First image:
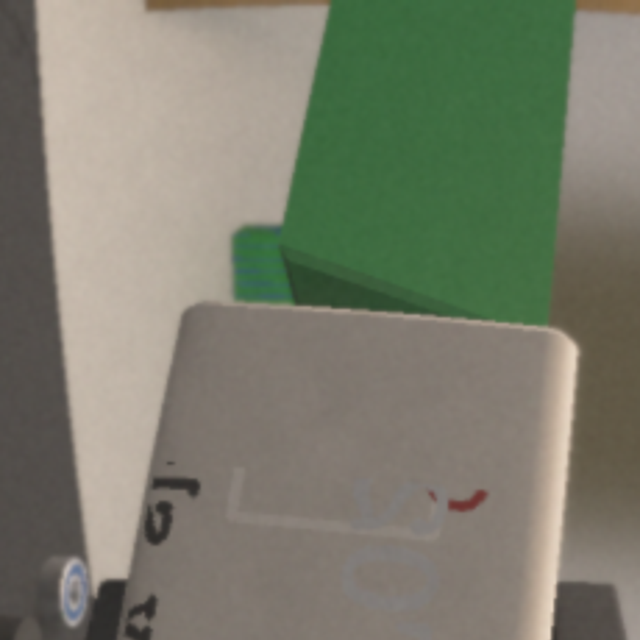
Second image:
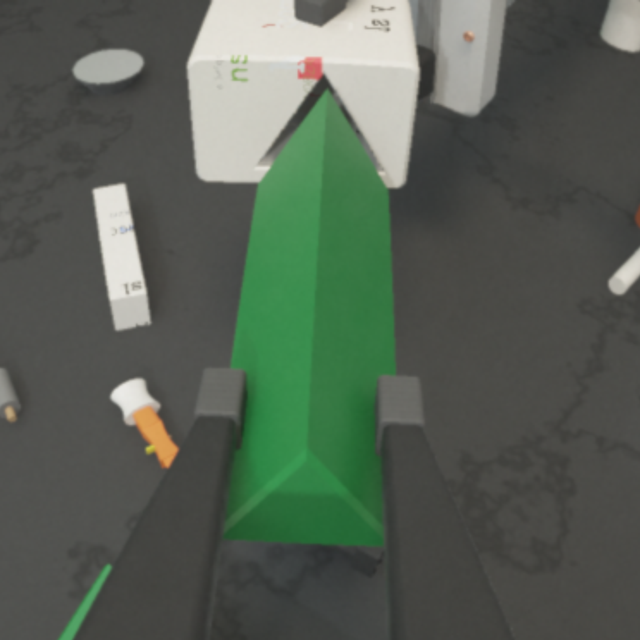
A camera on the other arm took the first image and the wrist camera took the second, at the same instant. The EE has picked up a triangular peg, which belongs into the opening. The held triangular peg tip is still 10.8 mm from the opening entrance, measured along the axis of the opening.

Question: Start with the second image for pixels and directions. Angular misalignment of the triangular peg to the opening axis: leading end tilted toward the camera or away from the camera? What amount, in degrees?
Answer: 0 degrees
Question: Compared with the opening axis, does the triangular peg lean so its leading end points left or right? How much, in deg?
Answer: 0 degrees
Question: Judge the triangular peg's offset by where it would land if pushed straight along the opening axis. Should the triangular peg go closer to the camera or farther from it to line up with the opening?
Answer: Farther
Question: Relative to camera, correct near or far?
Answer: Far
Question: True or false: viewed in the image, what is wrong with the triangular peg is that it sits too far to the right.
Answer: True
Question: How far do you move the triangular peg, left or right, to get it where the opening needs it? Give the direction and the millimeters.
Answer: 1 mm left
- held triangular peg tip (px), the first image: (378, 332)
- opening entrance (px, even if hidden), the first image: (354, 403)
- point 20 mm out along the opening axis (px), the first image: (373, 280)
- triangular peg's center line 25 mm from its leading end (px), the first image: (401, 188)
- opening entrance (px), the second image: (321, 139)
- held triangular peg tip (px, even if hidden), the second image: (324, 153)
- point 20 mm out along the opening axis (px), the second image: (319, 175)
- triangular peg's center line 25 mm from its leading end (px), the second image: (321, 202)
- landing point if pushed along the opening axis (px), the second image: (325, 134)
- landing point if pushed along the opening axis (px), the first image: (368, 401)
